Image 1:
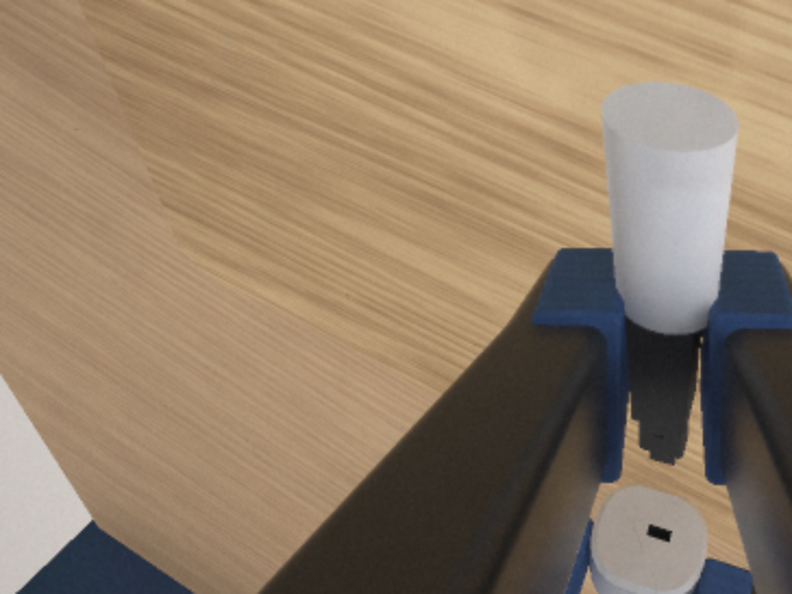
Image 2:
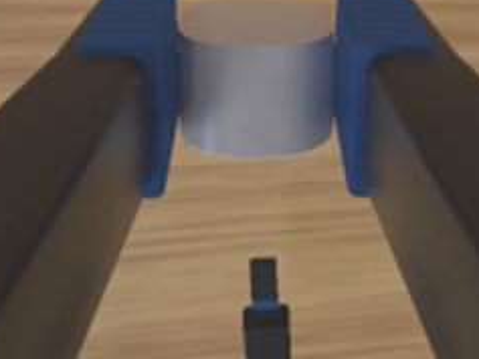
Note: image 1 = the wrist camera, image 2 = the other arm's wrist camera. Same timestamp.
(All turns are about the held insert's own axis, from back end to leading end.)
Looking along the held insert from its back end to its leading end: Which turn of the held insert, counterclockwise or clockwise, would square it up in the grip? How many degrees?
counterclockwise, 14°
